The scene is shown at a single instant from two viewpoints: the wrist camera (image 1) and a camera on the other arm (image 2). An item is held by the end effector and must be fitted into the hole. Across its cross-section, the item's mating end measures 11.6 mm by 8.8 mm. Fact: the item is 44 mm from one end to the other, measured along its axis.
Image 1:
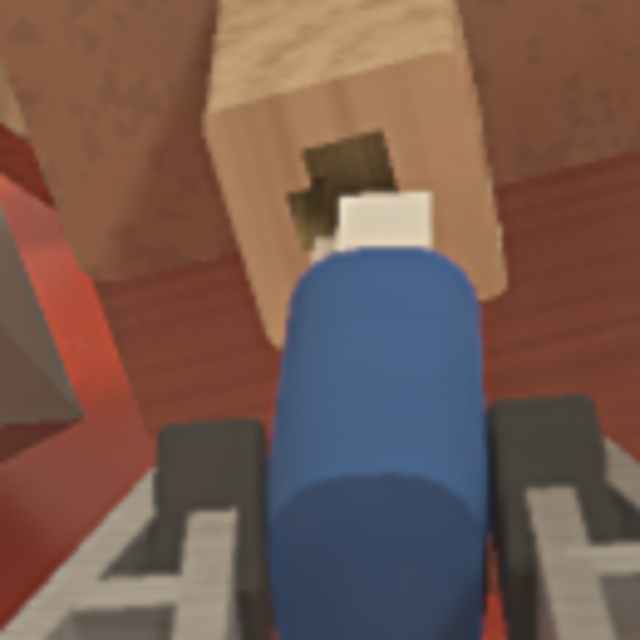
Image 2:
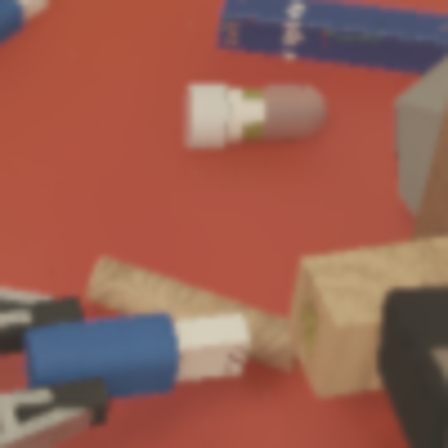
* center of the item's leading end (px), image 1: (389,265)
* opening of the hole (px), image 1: (359,206)
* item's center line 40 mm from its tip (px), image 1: (379,550)
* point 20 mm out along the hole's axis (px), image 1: (362,315)
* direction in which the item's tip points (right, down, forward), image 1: [0.05, -0.62, 0.78]
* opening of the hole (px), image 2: (310,328)
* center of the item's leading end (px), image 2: (242,343)
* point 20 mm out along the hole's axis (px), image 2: (218,343)
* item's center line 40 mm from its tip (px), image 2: (51,366)
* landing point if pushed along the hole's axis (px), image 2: (315,332)
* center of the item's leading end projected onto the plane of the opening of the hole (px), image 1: (384,182)
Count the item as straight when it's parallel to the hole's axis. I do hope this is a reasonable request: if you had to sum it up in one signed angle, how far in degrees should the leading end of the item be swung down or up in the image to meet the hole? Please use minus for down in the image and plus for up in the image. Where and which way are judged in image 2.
+2°
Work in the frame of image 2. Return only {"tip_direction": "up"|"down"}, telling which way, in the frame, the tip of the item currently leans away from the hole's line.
{"tip_direction": "down"}
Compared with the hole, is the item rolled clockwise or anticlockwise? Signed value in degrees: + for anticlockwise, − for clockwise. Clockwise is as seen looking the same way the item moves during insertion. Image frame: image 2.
-11
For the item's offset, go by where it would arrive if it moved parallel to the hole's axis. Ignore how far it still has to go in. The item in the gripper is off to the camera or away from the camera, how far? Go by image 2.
To the camera, 3 mm.
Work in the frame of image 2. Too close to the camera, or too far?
Too close.
